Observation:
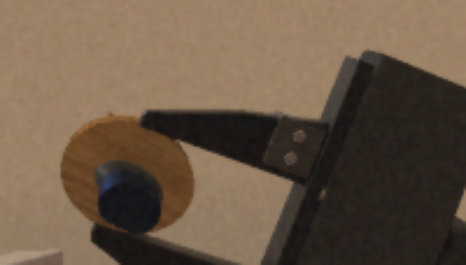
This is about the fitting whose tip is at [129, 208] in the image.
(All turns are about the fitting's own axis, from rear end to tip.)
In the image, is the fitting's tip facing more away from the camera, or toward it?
Toward

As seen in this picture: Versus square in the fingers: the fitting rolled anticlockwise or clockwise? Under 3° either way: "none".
Clockwise
